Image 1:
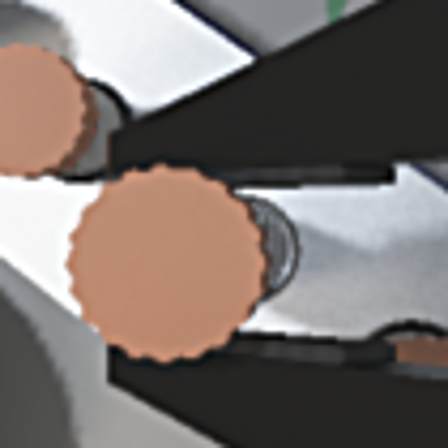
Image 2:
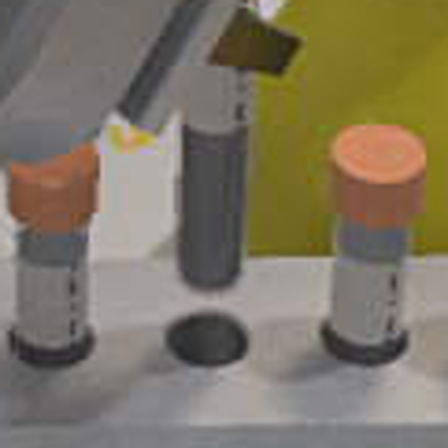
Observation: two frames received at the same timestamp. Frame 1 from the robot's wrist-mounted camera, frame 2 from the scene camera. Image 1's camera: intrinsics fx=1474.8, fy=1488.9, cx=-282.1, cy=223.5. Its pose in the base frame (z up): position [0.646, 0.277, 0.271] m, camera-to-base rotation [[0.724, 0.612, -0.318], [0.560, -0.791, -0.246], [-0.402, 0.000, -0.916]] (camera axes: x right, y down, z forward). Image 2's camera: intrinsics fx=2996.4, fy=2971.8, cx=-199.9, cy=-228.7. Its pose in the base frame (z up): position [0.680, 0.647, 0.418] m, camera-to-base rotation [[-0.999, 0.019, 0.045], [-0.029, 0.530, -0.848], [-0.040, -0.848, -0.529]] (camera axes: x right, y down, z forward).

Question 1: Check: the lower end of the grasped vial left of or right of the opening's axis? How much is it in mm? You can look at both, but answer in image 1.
Right, 0.7 mm
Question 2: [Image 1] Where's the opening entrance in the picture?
[238, 250]
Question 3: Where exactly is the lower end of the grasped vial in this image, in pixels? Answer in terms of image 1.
[235, 249]
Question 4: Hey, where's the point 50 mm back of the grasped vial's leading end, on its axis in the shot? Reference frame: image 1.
[192, 257]
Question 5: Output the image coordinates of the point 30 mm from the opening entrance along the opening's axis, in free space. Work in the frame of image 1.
[218, 254]
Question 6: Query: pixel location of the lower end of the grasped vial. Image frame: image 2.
[208, 276]
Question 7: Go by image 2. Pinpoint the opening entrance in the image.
[207, 337]
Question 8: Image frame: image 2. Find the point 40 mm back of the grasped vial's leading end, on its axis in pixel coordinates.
[216, 88]
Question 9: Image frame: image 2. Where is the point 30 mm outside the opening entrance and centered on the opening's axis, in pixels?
[213, 202]
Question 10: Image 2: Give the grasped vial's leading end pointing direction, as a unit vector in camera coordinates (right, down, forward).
[0.04, 0.85, 0.53]
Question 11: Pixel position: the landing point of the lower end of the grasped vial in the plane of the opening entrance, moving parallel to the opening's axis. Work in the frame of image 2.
[205, 340]
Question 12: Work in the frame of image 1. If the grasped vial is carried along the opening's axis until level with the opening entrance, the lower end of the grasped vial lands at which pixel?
[244, 247]
